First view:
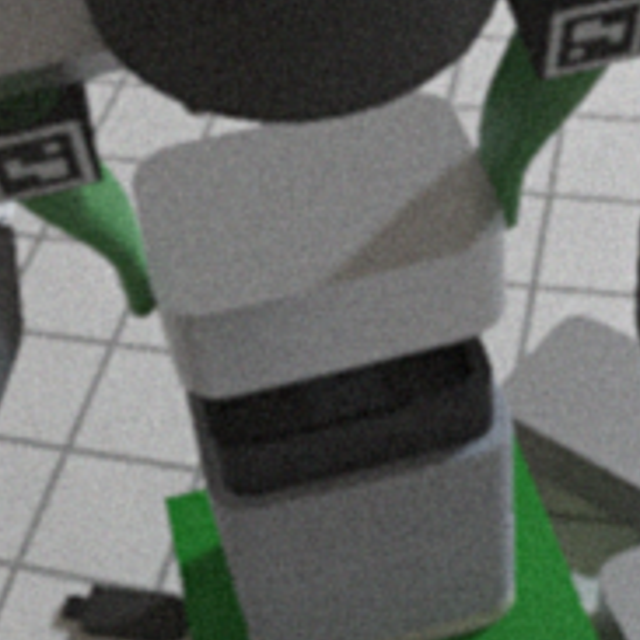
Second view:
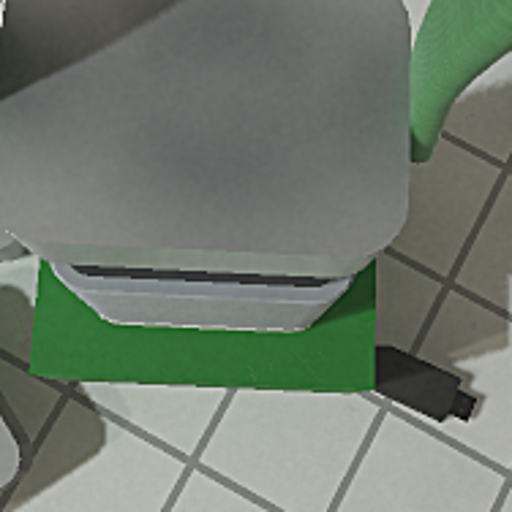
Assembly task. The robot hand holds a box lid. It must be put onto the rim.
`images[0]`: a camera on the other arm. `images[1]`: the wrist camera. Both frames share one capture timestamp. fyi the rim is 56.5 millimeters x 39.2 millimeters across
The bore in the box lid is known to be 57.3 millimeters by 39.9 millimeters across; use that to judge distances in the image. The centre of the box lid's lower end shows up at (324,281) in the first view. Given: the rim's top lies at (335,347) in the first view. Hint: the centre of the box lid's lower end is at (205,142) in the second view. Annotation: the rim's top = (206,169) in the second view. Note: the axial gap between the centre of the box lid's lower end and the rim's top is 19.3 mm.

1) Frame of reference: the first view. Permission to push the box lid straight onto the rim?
Yes. It's lined up and straight, so guide it straight on.
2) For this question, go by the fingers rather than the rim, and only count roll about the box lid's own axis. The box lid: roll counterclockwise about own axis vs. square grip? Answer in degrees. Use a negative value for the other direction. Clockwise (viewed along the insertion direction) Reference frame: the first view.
0
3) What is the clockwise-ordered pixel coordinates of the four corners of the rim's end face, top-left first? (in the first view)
(181,310), (443,248), (501,384), (213,456)
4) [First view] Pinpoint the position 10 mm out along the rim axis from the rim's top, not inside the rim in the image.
(329,313)
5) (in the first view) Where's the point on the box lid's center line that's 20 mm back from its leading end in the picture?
(312,204)
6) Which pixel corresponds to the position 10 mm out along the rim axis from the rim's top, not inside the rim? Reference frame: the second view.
(206,156)
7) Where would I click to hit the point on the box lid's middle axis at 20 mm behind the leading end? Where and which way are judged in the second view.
(203,107)
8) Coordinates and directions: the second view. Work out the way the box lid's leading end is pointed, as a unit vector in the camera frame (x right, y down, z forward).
[-0.04, 0.22, 0.97]
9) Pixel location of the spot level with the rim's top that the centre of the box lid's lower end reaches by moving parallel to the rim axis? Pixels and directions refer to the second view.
(206,169)
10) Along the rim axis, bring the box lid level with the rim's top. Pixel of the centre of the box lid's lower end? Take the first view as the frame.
(335,347)
